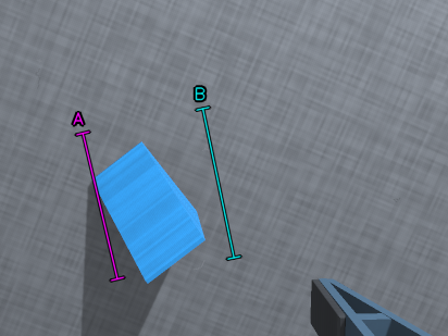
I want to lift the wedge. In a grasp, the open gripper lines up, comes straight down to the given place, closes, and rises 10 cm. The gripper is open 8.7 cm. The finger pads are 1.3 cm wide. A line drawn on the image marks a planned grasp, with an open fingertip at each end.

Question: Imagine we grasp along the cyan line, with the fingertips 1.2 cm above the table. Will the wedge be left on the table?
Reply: Yes
